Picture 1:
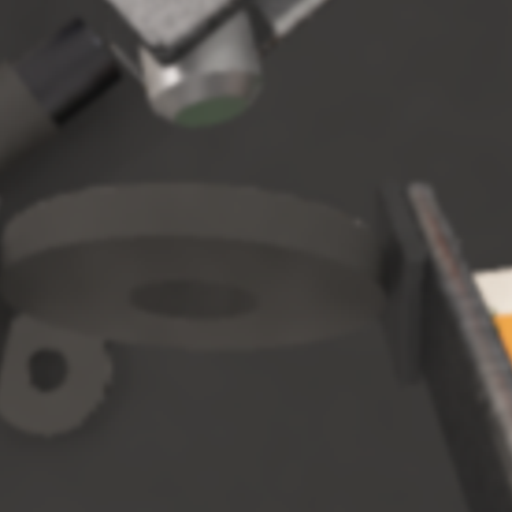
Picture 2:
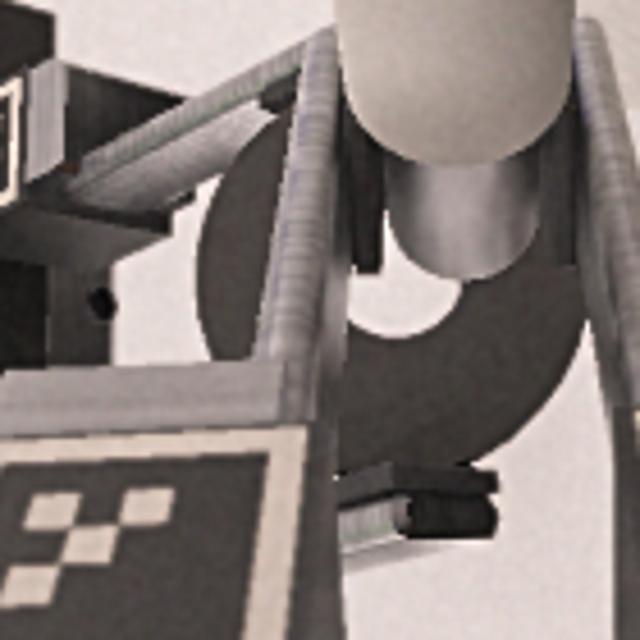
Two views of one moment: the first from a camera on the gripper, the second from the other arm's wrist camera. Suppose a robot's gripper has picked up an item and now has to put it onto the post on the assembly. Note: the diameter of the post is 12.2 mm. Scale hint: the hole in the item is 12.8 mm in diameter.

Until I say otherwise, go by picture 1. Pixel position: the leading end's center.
(195, 253)

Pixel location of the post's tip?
(211, 111)

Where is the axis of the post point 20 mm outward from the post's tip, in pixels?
(252, 294)

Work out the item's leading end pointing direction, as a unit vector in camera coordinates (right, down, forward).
[0.03, -0.91, 0.42]

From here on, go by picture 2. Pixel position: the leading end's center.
(396, 265)

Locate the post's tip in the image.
(463, 222)

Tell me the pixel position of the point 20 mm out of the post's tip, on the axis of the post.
(467, 327)

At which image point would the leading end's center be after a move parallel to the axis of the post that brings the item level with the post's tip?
(385, 176)

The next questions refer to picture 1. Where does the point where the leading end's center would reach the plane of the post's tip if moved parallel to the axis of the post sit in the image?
(162, 100)

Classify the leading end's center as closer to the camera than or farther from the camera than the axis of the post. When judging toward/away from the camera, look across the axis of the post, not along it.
Closer

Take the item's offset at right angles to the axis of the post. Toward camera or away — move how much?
6.4 mm away from the camera.

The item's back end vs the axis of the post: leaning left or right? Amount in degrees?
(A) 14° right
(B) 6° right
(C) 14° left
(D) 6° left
C

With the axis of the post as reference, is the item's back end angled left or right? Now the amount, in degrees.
Left, 14°

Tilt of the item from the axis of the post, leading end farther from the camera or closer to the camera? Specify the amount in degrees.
Farther, 6°
